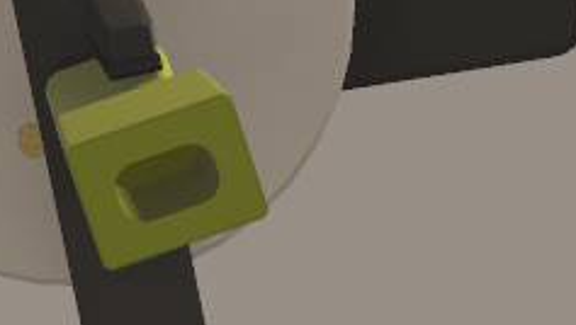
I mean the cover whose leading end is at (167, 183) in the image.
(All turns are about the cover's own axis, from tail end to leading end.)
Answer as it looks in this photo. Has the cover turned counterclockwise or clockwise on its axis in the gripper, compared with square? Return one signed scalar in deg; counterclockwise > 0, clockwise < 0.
+7.1
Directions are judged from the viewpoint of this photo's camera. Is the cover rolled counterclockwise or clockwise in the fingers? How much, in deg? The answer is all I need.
7.1° counterclockwise
